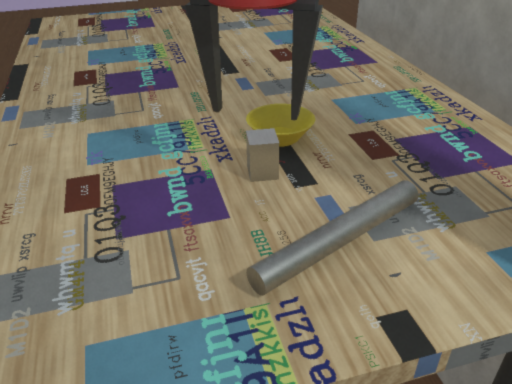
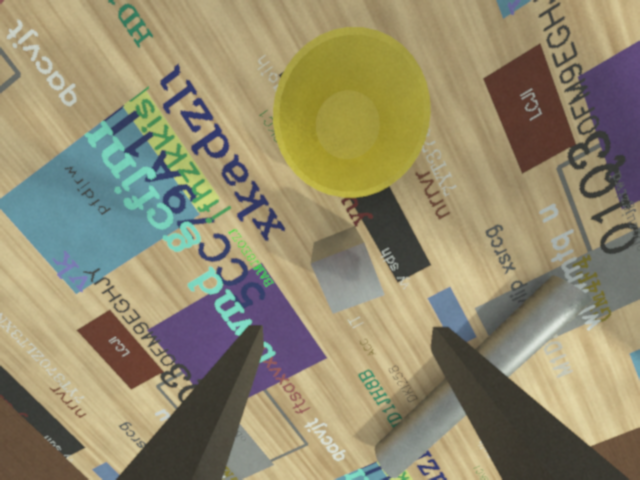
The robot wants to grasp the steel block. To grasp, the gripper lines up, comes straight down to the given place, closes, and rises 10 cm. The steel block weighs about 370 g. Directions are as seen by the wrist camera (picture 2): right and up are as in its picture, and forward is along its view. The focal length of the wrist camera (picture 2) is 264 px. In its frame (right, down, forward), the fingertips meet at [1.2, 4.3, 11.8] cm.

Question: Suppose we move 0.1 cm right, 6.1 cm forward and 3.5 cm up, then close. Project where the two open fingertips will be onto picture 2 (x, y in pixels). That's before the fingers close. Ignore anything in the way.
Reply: [284, 252] and [395, 252]

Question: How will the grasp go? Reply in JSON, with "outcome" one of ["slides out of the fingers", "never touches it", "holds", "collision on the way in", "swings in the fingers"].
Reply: {"outcome": "holds"}

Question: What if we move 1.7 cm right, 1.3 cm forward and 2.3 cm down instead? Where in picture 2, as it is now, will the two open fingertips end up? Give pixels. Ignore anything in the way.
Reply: [303, 372] and [455, 373]

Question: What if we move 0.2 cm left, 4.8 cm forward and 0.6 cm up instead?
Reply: [275, 298] and [395, 299]

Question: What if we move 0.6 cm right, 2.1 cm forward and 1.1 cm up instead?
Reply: [283, 301] and [426, 302]

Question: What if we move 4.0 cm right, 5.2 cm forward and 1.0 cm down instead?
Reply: [341, 322] and [458, 323]
